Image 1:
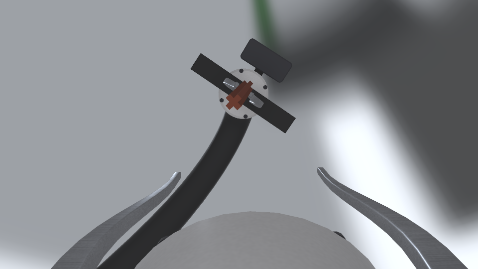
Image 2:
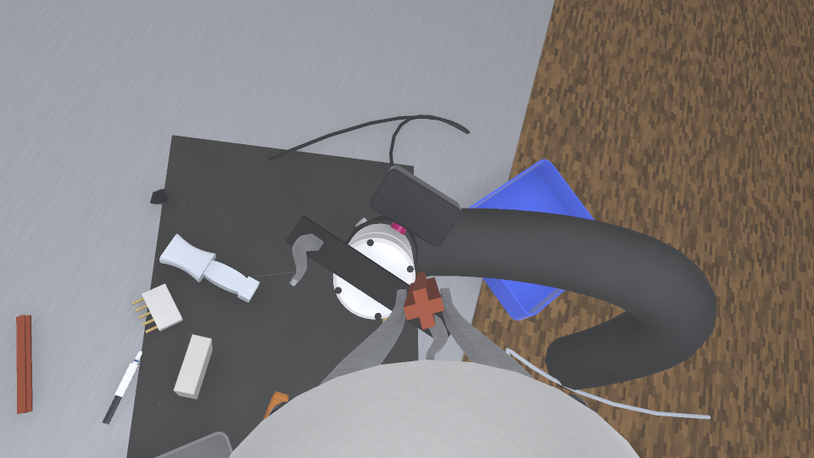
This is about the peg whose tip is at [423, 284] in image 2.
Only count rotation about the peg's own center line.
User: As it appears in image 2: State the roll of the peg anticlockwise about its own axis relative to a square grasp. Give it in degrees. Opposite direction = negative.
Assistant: 13
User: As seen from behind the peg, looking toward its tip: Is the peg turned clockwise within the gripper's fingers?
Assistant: No
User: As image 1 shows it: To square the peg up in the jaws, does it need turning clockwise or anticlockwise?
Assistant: Anticlockwise
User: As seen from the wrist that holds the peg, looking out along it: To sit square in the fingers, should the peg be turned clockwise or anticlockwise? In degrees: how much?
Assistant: Clockwise, 13 degrees
